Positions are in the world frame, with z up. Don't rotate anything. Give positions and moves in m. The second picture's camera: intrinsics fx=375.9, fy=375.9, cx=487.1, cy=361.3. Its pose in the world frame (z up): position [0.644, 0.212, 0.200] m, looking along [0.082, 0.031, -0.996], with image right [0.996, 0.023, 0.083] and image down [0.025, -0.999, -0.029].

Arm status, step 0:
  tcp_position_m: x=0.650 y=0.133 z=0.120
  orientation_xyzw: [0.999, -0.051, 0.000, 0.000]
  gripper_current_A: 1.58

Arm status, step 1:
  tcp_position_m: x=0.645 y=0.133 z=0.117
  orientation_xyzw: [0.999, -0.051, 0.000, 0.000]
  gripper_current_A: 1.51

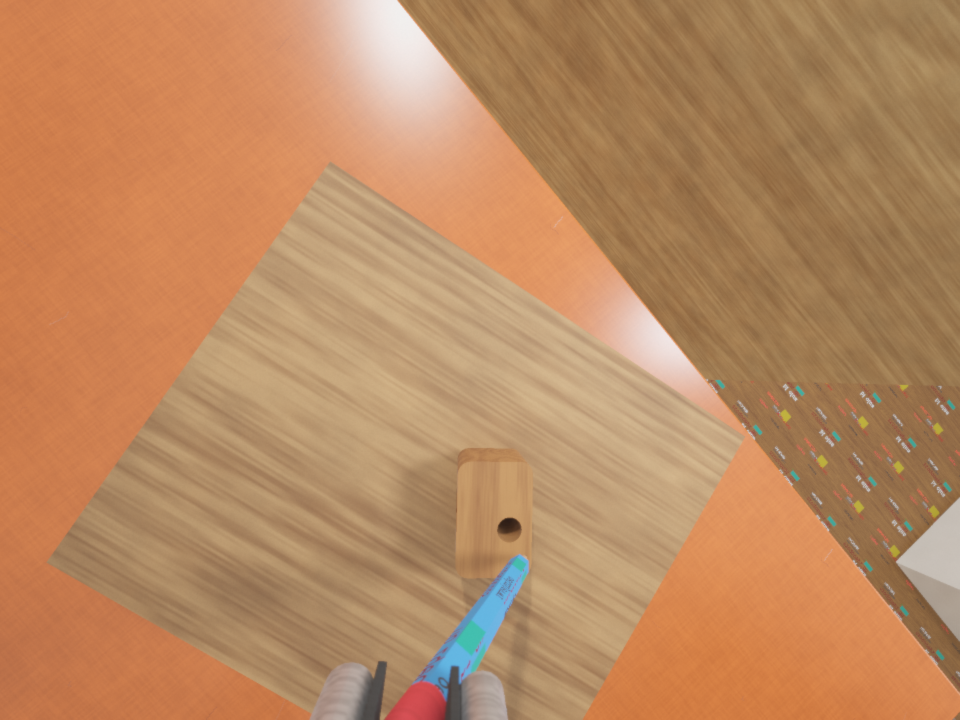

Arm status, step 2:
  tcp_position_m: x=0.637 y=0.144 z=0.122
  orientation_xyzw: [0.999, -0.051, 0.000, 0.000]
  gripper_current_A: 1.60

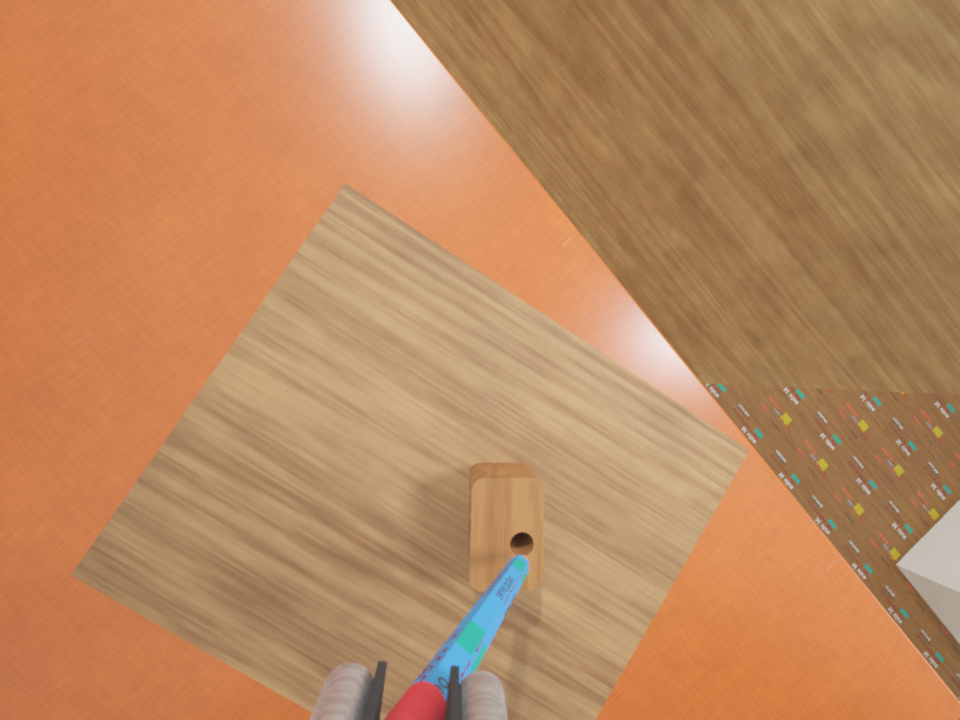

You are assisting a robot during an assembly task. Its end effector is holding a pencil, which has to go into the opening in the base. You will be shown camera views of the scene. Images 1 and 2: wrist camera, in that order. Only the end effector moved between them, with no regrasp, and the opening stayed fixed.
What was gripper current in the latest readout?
1.60 A
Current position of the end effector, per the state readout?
x=0.637 y=0.144 z=0.122
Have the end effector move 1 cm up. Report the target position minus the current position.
x=0.000 y=0.000 z=0.010
